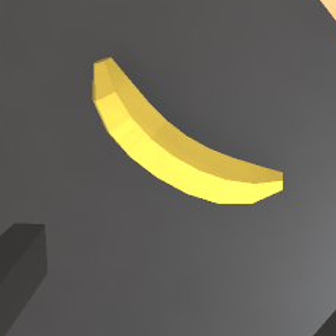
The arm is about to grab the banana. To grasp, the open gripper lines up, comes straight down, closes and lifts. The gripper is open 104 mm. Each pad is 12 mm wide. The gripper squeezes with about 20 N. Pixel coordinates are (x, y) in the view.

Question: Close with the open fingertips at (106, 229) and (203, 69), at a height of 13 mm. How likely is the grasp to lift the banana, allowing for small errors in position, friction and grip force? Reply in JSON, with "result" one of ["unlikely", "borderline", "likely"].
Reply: {"result": "borderline"}
